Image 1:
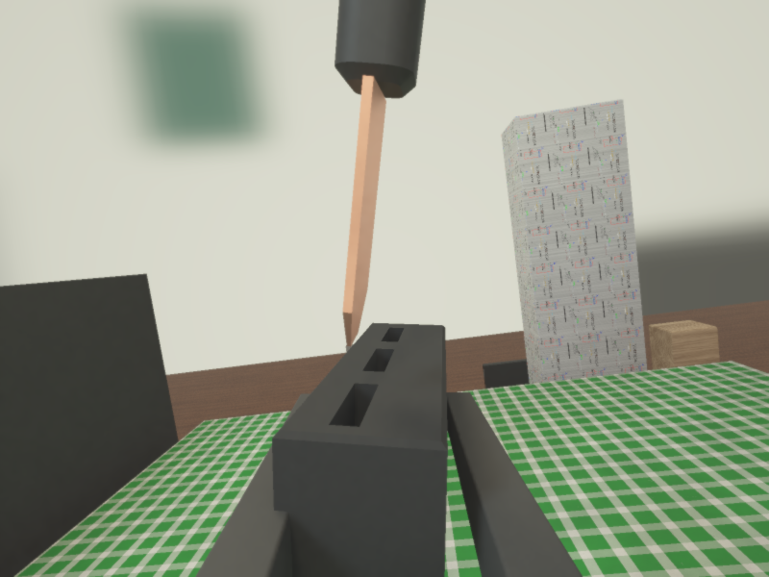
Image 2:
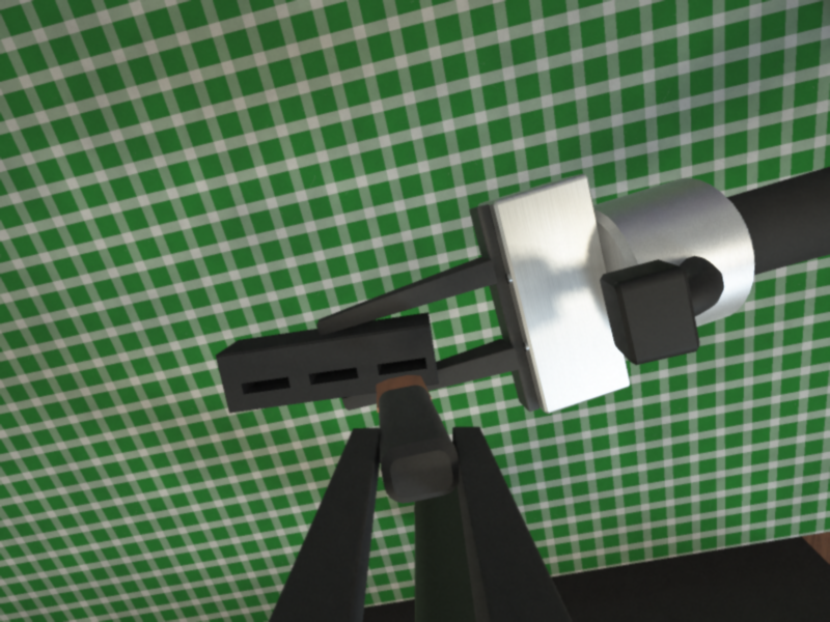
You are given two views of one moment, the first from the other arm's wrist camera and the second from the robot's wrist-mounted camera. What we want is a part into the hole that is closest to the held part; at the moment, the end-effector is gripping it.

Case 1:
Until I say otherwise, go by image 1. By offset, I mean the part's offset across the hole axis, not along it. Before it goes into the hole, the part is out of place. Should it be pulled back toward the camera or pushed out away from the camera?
Pulled back

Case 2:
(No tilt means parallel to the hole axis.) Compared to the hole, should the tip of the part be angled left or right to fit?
Right.

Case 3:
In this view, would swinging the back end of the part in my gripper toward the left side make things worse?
No

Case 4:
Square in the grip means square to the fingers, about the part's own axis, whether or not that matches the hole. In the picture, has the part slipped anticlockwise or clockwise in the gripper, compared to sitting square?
anticlockwise

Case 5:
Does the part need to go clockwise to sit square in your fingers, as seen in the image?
Yes

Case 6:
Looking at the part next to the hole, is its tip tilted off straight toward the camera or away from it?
Its tip is tilted off away from the camera.

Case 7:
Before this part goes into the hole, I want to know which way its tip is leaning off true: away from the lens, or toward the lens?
Away from the lens

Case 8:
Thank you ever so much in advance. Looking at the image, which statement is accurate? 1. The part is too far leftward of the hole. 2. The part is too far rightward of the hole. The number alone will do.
1

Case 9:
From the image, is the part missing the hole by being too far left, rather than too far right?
Yes

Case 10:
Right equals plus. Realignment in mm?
0.8 mm
